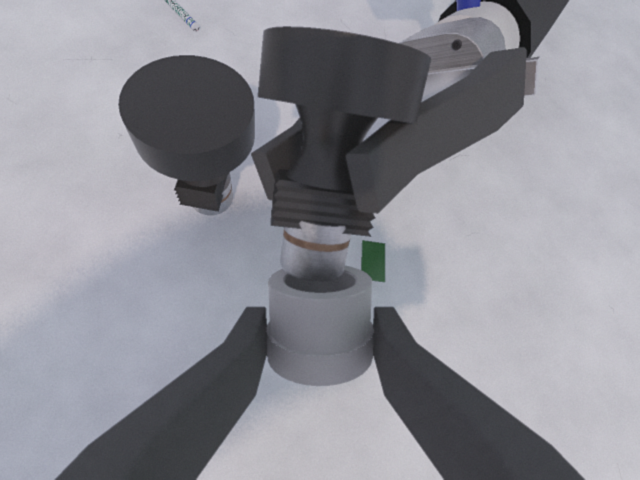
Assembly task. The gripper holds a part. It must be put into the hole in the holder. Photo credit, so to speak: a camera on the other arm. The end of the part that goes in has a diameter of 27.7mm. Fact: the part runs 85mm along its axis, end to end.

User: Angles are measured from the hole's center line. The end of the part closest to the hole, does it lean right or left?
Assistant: It leans left.
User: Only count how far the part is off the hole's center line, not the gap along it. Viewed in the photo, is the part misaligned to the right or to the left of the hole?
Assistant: Left
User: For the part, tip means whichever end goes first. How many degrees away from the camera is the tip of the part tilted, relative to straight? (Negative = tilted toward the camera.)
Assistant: 6.4°
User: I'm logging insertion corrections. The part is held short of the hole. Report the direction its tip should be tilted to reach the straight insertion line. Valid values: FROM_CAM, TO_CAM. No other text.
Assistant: TO_CAM
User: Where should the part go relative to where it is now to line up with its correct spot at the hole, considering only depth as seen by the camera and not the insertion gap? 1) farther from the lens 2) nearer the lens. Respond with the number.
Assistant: 2
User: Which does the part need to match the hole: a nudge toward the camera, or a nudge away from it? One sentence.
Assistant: It needs a nudge toward the camera.
